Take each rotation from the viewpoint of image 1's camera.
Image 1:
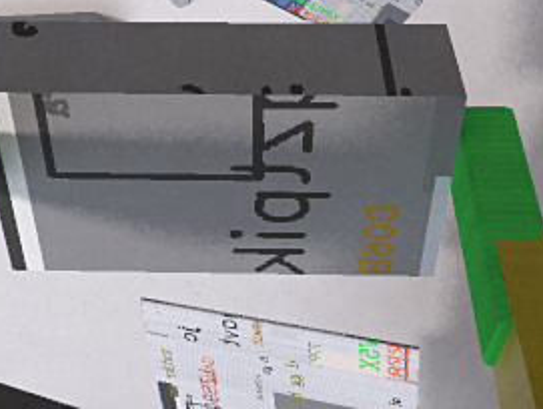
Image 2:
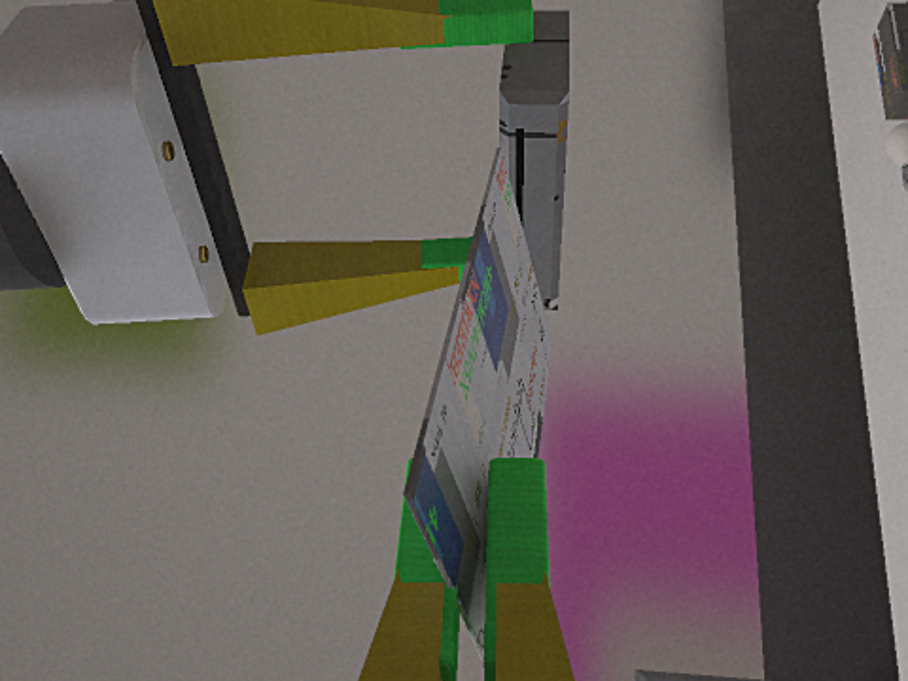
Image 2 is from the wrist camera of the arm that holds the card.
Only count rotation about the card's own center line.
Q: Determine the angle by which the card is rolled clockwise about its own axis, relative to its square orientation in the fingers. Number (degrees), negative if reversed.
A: 13
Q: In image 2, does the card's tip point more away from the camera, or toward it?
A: Away
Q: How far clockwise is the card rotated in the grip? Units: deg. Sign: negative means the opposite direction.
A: 13
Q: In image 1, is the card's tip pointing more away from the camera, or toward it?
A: Toward
